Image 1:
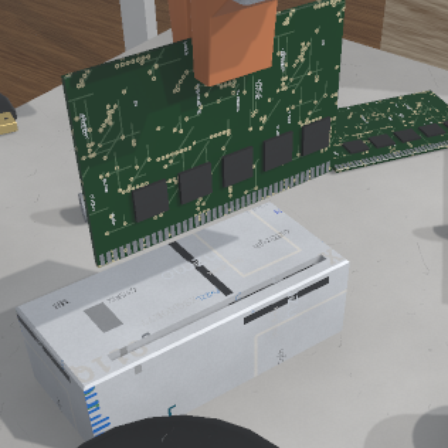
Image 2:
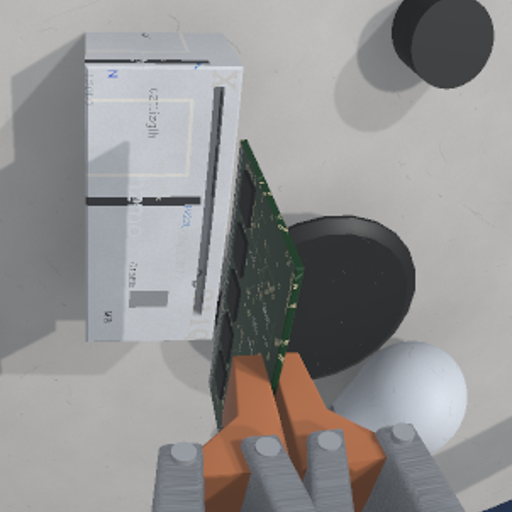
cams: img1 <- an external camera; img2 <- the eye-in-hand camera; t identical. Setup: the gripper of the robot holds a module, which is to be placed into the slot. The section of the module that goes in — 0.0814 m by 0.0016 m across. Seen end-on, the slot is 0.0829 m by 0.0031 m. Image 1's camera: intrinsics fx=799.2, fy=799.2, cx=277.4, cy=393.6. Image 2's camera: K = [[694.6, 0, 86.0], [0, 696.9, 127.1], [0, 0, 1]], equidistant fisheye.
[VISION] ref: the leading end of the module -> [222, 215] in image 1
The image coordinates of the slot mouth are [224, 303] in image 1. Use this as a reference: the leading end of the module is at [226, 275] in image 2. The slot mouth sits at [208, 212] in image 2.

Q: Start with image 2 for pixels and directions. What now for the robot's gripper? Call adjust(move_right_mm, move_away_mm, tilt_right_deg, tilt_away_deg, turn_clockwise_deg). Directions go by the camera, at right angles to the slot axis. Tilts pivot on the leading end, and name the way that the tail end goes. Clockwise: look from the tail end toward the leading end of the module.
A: adjust(-0.2, 0.5, 0, 0, 0)
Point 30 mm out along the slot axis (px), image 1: [221, 224]
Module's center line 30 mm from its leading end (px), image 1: [219, 117]
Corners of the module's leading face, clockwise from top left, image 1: [101, 263], [324, 170], [327, 173], [104, 266]
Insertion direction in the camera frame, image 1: [-0.02, 0.68, 0.73]
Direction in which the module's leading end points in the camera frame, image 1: [-0.02, 0.68, 0.73]
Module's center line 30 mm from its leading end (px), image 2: [247, 351]
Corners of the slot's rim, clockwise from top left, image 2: [214, 88], [224, 88], [201, 314], [192, 314]
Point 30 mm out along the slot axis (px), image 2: [224, 270]
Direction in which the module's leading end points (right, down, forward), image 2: [0.00, -0.42, 0.91]
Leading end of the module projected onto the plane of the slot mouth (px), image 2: [208, 210]
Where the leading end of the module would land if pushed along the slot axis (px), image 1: [225, 303]

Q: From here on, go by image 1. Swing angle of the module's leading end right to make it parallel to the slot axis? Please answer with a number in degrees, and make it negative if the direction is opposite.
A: 0
